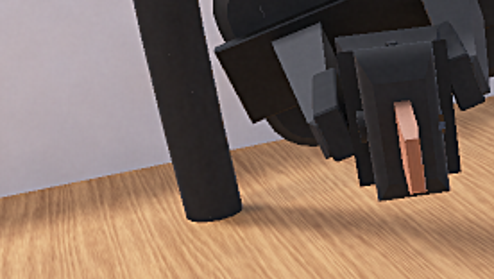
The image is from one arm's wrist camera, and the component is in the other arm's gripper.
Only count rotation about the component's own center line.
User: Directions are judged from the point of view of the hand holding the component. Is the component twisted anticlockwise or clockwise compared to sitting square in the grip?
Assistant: anticlockwise
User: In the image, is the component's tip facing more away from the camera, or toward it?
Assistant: toward
